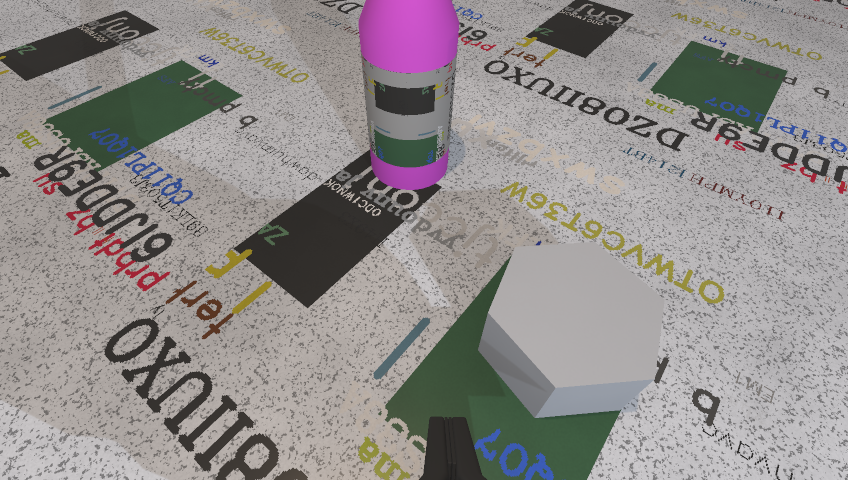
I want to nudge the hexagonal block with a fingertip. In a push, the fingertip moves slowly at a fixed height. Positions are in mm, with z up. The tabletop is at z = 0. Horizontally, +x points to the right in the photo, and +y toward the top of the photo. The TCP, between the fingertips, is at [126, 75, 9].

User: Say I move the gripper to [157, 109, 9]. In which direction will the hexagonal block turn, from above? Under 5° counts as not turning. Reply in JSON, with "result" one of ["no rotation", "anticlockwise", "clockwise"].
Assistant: {"result": "clockwise"}

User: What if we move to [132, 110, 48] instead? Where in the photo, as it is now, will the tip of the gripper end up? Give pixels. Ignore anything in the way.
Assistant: [470, 279]
